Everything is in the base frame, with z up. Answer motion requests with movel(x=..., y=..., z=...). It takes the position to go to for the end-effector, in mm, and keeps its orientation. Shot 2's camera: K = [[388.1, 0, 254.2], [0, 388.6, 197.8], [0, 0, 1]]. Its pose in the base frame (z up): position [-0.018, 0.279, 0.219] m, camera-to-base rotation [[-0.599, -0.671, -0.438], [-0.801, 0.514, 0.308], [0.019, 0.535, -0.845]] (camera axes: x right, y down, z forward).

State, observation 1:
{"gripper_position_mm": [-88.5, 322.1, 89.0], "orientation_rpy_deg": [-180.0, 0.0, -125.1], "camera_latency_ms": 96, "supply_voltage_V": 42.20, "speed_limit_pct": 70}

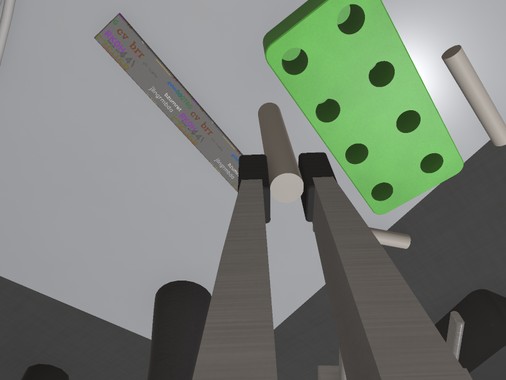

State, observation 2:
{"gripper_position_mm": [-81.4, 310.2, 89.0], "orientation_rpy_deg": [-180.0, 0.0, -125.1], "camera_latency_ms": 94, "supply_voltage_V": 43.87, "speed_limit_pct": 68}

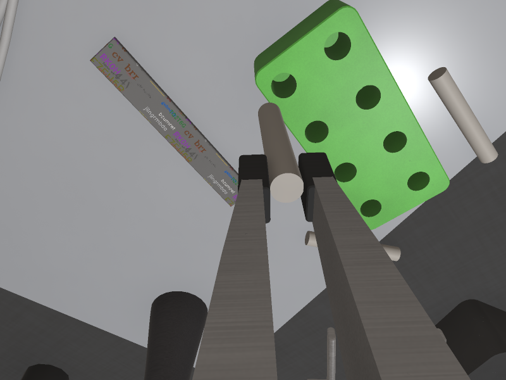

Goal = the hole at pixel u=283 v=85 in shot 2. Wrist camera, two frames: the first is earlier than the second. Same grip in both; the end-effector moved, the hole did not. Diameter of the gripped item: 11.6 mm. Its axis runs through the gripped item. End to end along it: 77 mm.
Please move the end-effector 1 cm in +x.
movel(x=-71.4, y=310.2, z=89.0)

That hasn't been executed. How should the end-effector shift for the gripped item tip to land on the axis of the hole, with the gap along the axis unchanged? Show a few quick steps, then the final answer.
Now at [-81.4, 310.2, 89.0]
Move by [0.6, -11.7, 0.0]
x: -81.4 + 0.6 = -80.8
y: 310.2 - 11.7 = 298.5
z: 89.0 + 0.0 = 89.0
Answer: movel(x=-80.8, y=298.5, z=89.0)

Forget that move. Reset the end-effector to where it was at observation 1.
movel(x=-88.5, y=322.1, z=89.0)
